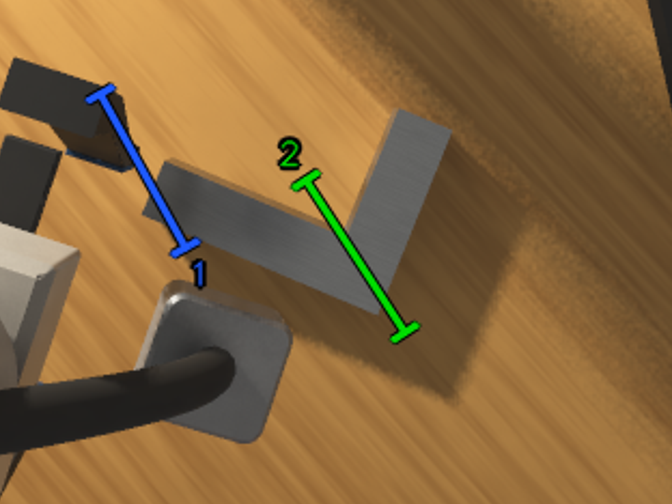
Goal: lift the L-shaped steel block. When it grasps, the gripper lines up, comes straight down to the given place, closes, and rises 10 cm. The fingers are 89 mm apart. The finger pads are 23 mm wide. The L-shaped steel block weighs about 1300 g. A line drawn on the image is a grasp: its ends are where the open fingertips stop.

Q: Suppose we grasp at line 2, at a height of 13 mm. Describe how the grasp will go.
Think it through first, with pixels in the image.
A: Open fingertips: (306, 180) and (404, 332)
Way in: clear.
The fingers overlap it by 18 mm from their tips.
Width at the pads: 56 mm
Once gripped, the pads press on it about 20° from head-on.
Weight: about 1300 g
Center of mass: (315, 215), 28 mm horizontally from the middle of where it's gripped
The pads can hold that.
Answer: It's held firmly, and lifts cleanly.
